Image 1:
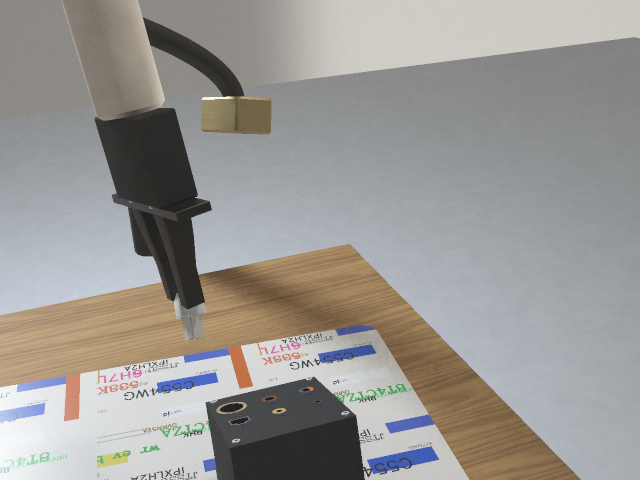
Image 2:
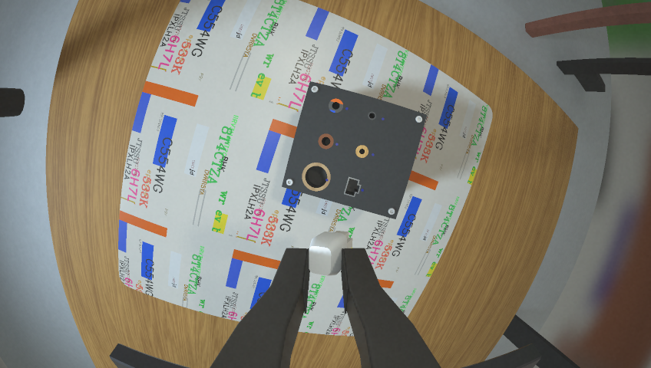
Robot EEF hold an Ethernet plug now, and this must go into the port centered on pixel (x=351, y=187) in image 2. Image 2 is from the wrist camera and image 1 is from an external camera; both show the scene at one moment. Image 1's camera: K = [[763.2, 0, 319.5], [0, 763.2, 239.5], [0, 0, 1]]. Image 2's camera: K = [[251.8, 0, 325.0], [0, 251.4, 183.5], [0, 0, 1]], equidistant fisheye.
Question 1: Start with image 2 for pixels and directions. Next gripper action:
Tilt the Ethernet plug's back end 16° to the right and 5° toward the bottom of the picture, pivoting on its leading end. Turn it 15° clockwise, as seen from its back end. Shift the Ethernet plug 5.3 mm to the right and 19.6 mm toward the top of the picture. Then push it straight in.
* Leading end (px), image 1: [195, 339]
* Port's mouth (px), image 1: [239, 420]
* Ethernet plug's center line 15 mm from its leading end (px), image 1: [191, 316]
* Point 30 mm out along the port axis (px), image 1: [232, 378]
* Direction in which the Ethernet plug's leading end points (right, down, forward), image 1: [0.20, 0.97, -0.14]
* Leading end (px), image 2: [342, 241]
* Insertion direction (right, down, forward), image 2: [0.09, -0.15, 0.99]
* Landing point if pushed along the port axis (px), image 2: [344, 212]
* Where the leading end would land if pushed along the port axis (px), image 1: [210, 428]
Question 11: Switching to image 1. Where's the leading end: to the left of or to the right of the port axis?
Left
